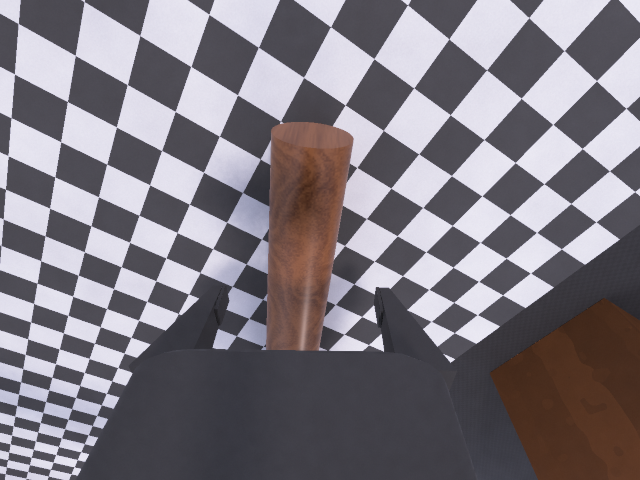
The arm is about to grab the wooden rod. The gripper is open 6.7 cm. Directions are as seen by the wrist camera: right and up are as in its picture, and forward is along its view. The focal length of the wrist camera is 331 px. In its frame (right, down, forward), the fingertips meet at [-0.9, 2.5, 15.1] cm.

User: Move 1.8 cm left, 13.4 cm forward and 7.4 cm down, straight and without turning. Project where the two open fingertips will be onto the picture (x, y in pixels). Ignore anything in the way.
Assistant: [250, 353] and [327, 354]

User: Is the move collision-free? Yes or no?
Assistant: No

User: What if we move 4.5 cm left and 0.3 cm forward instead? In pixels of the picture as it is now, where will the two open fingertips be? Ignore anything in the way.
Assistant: [133, 291] and [277, 293]

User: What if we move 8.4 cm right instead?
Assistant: [411, 292] and [559, 294]

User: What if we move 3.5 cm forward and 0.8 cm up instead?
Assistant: [245, 268] and [364, 269]

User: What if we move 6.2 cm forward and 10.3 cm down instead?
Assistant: [254, 436] and [358, 438]
